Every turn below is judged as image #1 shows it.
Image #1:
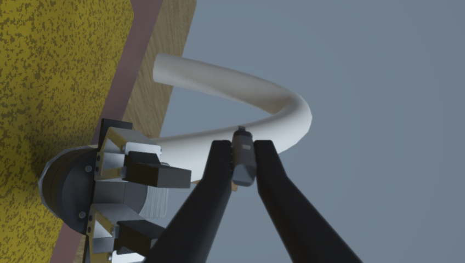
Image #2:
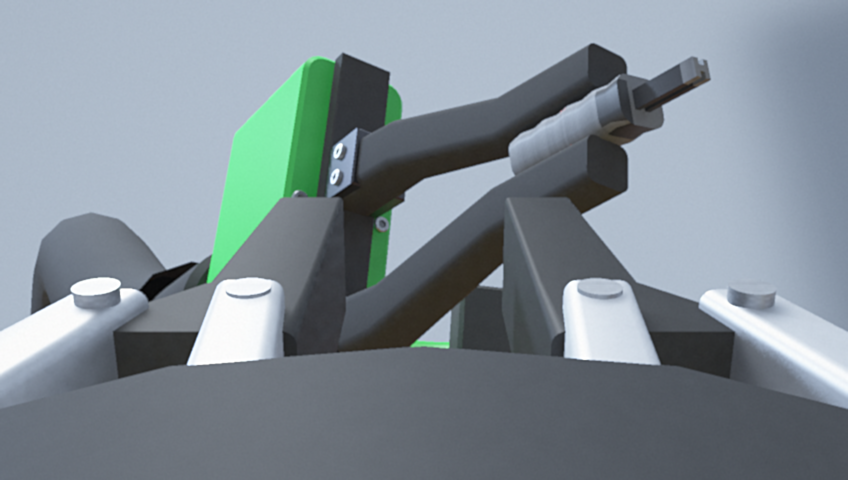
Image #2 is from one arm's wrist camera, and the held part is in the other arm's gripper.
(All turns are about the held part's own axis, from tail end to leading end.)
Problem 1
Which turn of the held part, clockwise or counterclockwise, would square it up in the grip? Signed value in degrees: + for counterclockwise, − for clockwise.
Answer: 12
